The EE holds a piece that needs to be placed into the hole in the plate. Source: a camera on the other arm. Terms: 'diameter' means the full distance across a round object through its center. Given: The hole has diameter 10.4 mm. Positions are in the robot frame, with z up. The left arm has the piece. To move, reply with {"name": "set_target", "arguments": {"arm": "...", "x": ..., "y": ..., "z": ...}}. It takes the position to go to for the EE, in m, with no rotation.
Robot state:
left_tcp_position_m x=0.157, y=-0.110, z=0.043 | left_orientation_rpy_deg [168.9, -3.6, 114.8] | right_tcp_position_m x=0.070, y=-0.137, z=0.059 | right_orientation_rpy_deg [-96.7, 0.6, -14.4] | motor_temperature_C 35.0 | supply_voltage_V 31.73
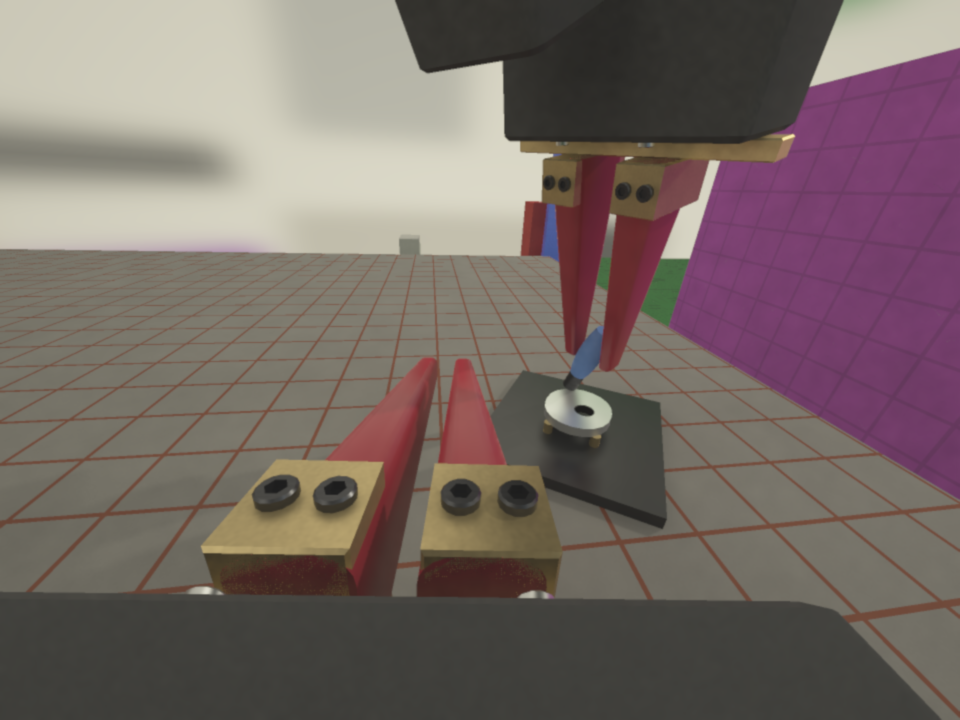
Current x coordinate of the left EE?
0.157 m
